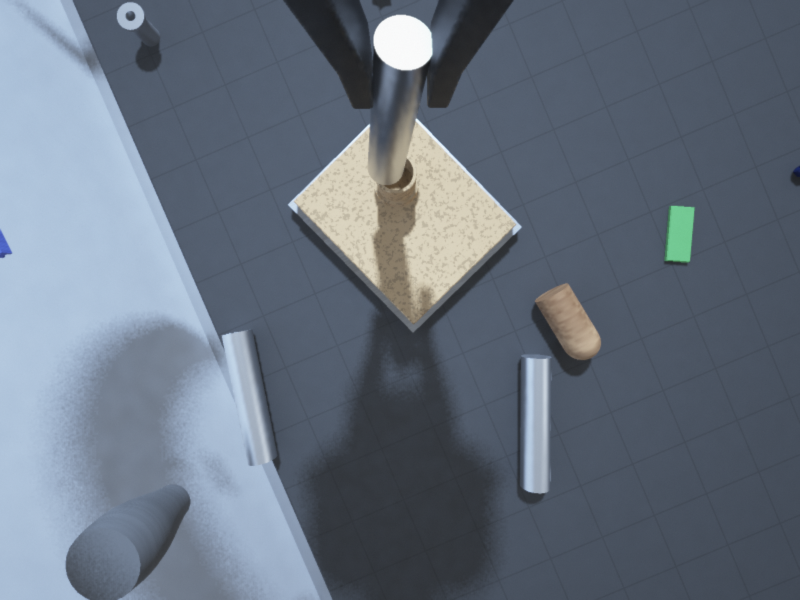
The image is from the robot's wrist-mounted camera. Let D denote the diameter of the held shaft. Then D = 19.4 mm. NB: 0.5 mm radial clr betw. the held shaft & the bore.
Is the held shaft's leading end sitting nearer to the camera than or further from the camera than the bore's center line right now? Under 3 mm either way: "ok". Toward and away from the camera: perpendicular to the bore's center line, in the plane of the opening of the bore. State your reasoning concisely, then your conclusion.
Leading end at x=385, y=168, bore at x=395, y=172
Gap along the axis ≈ 13.8 mm
Pushed straight in, it lands at x=386, y=175
Its miss has a component of 2.5 px nearer to the camera
Scale that way ≈ 1.76 px/mm
Offset = 2.5 / 1.76 = 1.4 mm
Final answer: ok

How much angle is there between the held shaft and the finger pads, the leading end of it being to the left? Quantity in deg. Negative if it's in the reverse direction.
+6

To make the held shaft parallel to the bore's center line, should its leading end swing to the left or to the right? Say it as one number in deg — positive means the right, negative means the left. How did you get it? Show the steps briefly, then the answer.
Leading end at x=385, y=168
50 mm back along its center line: x=393, y=111
If it were straight, that would be at x=380, y=130
The difference has a component of 14.9 px to the right
At about 2.43 px/mm, that's 14.9 / 2.43 = 6.1 mm
Its top leans asin(6.1 / 50) = 7° that way, so its leading end points to the left
Final answer: +7

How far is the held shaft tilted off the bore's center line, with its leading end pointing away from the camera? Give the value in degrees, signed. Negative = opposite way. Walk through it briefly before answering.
Leading end at x=385, y=168
50 mm back along its center line: x=393, y=111
If it were straight, that would be at x=380, y=130
The difference has a component of 17.8 px further from the camera
At about 2.45 px/mm, that's 17.8 / 2.45 = 7.3 mm
Its top leans asin(7.3 / 50) = 8° that way, so its leading end points nearer to the camera
Final answer: -8

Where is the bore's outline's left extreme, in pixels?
x=378, y=173

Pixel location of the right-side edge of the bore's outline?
x=413, y=170

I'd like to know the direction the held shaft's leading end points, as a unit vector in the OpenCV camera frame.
[-0.10, 0.14, 0.98]

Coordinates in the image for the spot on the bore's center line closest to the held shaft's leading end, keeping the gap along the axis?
x=395, y=164
